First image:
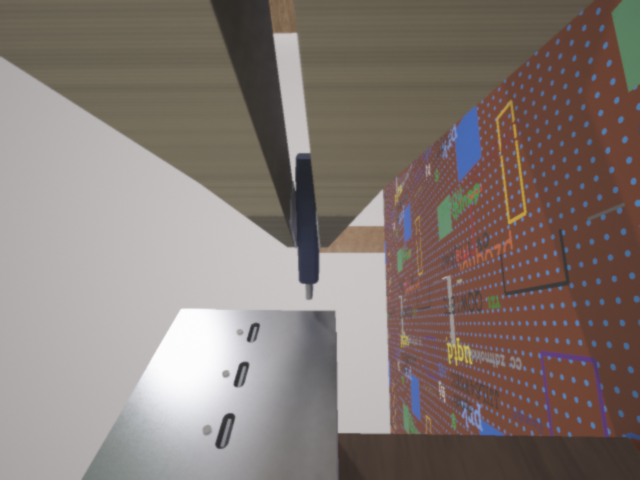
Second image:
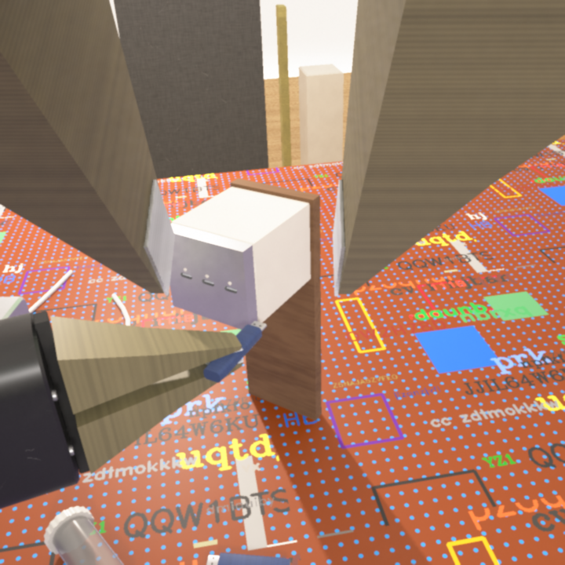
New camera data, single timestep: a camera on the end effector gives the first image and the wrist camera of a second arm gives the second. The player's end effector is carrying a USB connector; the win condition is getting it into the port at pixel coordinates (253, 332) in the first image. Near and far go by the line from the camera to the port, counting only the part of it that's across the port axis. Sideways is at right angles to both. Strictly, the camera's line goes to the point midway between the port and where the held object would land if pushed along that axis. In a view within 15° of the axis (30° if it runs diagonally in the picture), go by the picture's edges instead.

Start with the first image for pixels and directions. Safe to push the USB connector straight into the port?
No. Tilt the USB connector's rear end 4.1 deg toward the camera, pivoting on its tip. Move the USB connector 19 mm left and 16 mm toward the camera. Then slide it straight in.
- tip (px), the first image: (309, 294)
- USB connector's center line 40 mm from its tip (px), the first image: (307, 184)
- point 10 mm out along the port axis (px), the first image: (249, 306)
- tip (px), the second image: (260, 323)
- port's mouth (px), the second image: (230, 289)
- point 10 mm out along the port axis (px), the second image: (219, 298)
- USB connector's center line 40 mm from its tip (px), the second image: (221, 365)
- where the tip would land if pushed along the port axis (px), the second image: (260, 323)
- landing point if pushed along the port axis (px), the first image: (309, 295)
